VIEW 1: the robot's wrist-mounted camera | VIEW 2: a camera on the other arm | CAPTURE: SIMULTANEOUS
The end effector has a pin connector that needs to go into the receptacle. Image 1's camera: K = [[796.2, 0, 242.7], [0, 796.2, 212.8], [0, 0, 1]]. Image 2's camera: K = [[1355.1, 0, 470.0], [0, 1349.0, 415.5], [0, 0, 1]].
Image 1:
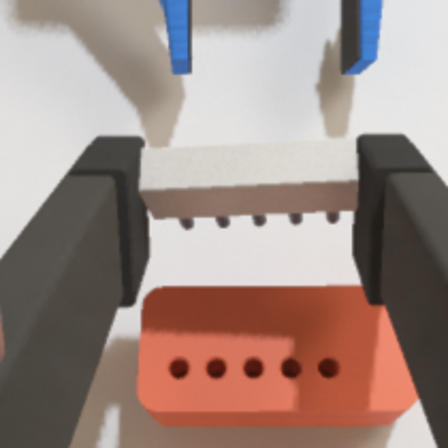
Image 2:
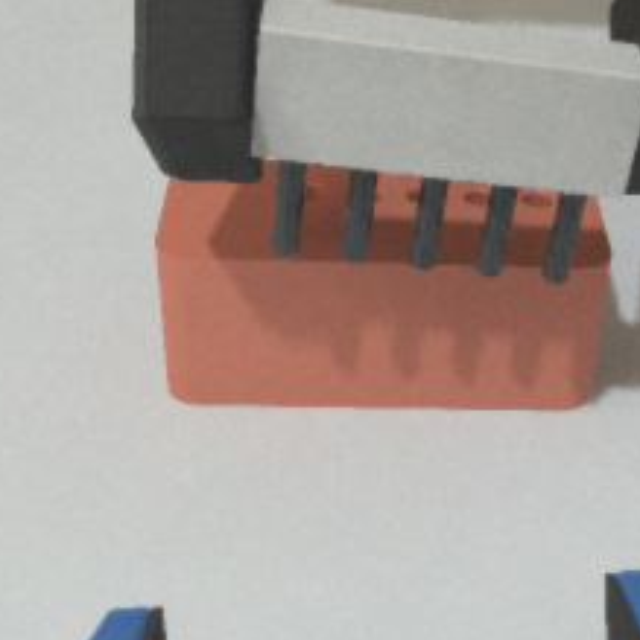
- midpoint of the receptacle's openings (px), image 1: (253, 368)
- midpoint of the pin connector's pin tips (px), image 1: (259, 220)
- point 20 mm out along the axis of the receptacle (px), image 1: (253, 346)
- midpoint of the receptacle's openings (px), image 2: (423, 194)
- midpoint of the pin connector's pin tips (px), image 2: (421, 263)
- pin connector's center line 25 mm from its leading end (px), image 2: (454, 65)
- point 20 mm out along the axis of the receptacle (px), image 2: (430, 59)
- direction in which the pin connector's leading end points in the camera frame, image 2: [-0.16, 0.78, 0.60]
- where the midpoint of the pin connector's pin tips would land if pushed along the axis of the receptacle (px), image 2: (418, 318)
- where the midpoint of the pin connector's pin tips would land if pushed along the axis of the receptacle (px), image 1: (259, 233)
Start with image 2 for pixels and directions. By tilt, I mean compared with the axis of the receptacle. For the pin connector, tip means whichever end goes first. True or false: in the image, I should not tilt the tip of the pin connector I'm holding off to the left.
True
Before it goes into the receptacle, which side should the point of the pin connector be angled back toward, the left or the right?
It should be angled back toward the right.
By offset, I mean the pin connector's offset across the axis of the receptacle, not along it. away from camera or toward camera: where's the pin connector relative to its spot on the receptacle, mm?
toward camera, 31.0 mm
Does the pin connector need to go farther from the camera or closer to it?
Farther from the camera, by 31.0 mm.
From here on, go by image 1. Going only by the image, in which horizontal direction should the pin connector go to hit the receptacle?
Leftward
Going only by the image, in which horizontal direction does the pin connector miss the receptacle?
Rightward
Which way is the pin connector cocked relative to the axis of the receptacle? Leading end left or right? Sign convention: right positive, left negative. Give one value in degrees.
5
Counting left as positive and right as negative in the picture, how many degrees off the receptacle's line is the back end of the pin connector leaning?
5°
